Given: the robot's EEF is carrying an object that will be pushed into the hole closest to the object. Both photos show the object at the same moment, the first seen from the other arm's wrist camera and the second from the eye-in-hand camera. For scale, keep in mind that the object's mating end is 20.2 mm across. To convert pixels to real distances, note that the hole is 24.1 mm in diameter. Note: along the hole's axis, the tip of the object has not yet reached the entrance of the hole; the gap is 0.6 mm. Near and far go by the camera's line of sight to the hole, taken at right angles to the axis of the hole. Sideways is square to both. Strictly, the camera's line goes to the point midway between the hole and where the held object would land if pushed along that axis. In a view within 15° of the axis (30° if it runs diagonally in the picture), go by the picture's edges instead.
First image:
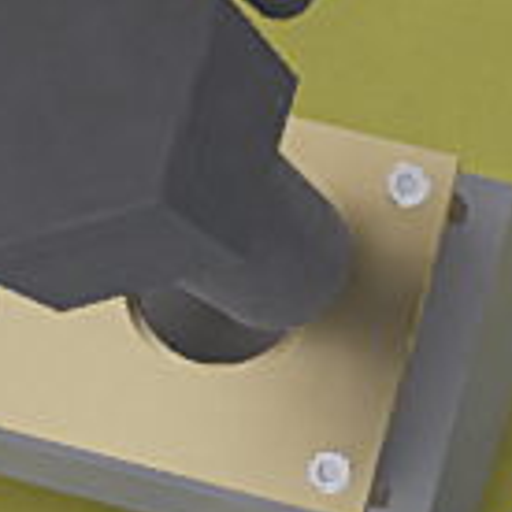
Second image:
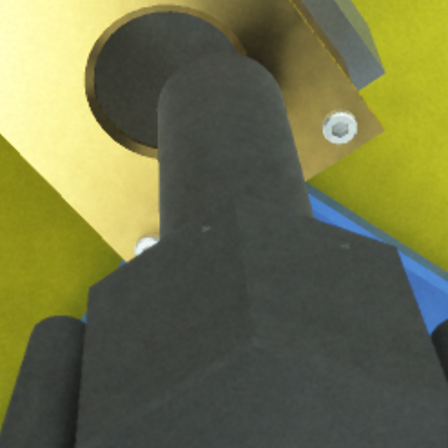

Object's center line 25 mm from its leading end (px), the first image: [221, 212]
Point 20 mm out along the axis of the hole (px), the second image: [165, 144]
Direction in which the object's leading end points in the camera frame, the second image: [-0.10, -0.53, 0.84]
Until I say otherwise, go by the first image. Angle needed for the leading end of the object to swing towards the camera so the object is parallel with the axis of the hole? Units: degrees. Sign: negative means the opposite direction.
1
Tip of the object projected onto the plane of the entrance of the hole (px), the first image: [281, 258]
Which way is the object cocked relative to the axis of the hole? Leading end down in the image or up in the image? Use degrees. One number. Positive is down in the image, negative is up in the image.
3
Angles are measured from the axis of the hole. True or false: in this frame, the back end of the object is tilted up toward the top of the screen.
True
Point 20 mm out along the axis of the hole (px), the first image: [161, 247]
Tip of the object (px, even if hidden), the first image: [280, 258]
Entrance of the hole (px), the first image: [219, 276]
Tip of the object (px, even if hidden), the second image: [220, 107]
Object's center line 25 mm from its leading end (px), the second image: [231, 185]
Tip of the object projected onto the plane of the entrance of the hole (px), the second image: [220, 106]
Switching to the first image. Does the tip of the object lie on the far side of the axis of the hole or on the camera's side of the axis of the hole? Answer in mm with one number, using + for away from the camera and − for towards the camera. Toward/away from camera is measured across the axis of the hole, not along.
-6.4
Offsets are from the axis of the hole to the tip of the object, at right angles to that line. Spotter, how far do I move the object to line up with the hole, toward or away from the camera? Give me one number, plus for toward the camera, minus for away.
-6.4 mm
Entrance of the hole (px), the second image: [169, 86]
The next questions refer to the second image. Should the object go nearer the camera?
Yes
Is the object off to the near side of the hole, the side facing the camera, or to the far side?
far
